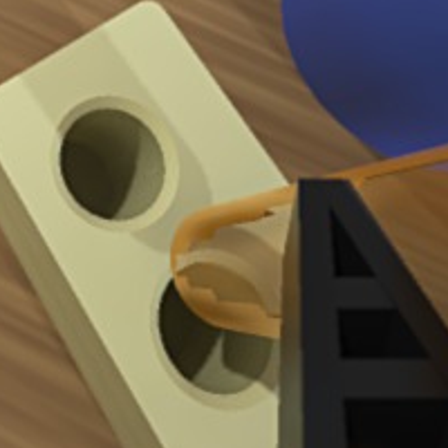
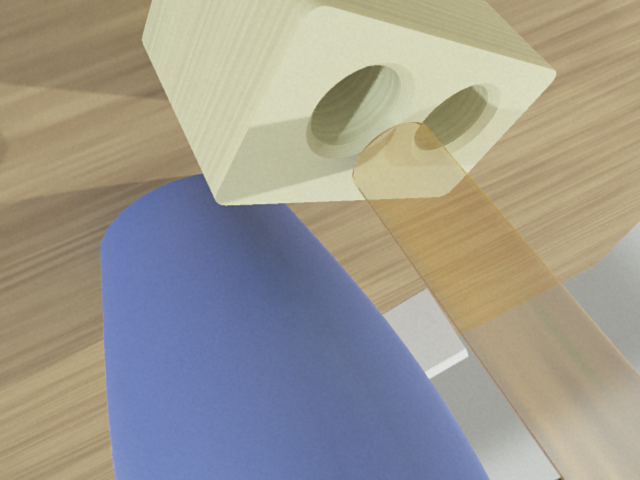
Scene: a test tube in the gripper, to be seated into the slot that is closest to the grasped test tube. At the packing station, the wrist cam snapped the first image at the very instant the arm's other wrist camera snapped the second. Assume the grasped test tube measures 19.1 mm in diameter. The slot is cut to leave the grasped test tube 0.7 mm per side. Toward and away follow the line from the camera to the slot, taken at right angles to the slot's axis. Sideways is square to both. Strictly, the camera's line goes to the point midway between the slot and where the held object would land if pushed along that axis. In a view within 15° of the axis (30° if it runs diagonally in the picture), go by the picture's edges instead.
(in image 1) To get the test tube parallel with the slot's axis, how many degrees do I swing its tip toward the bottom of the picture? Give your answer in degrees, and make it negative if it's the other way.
0.1
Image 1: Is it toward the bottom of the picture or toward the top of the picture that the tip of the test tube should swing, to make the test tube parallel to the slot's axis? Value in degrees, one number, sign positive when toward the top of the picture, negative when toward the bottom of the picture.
-0.1
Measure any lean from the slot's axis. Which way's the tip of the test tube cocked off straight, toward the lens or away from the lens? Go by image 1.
Away
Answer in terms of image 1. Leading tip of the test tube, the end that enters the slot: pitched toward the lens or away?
Away
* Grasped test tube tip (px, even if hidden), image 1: [223, 265]
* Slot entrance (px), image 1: [219, 326]
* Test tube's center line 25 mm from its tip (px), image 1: [277, 263]
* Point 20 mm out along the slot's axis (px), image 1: [264, 334]
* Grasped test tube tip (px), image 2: [389, 154]
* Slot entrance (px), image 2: [361, 114]
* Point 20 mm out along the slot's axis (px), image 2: [413, 189]
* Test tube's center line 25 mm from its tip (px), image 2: [459, 245]
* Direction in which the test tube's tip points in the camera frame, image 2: [-0.47, -0.76, 0.44]
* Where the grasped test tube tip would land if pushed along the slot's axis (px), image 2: [376, 135]
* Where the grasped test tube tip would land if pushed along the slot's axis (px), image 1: [212, 265]
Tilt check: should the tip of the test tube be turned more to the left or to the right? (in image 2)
right
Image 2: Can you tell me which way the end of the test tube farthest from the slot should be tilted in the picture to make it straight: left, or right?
Left
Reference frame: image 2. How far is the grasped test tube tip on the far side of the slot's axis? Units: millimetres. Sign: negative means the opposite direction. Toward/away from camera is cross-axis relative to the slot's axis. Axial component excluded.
10
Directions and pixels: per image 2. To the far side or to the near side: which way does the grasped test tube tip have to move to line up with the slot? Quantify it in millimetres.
10 mm to the near side
